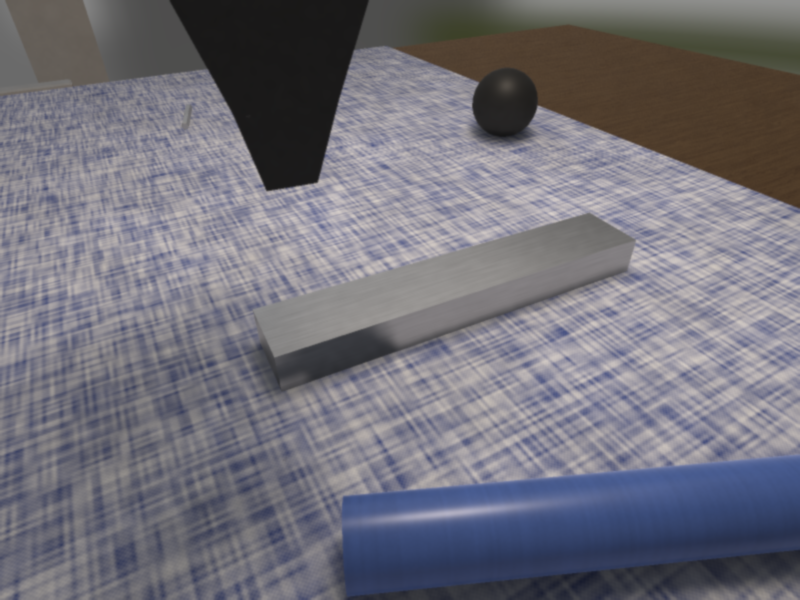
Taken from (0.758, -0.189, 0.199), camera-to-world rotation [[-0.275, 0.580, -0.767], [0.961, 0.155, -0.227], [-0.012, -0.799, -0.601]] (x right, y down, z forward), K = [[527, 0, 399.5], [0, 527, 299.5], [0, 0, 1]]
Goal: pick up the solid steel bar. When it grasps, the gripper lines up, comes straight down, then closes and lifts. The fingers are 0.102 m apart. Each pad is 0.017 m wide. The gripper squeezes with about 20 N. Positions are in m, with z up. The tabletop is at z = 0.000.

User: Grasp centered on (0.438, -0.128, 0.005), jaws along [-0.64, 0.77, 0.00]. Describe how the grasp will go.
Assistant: A finger hits the solid steel bar on the way in.
